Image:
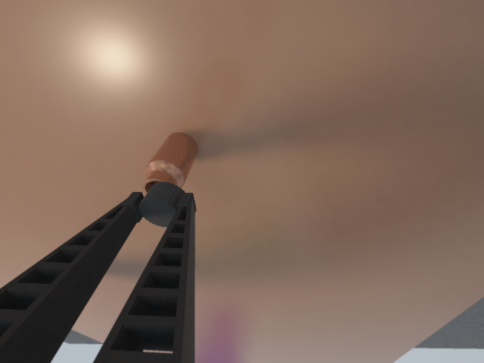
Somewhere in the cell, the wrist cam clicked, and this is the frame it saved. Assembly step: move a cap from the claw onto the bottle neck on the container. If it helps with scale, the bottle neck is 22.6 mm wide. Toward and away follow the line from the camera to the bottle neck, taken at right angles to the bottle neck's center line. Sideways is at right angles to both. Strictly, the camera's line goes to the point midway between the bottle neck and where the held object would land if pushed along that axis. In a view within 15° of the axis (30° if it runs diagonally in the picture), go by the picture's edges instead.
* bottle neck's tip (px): (156, 190)
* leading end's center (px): (170, 196)
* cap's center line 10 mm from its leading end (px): (164, 206)
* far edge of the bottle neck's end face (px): (152, 198)
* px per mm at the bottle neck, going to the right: 1.3
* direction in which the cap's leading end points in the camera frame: [0.12, -0.63, 0.77]
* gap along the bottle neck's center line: 7.1 mm
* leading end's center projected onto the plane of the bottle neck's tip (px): (173, 190)
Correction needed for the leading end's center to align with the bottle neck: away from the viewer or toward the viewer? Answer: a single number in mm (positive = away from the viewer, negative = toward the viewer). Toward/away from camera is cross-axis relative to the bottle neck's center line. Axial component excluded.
7.6
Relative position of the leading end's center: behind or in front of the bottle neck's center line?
in front
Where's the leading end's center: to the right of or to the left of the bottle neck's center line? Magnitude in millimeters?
10.7 mm right
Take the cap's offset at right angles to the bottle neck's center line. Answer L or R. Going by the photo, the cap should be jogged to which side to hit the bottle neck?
L
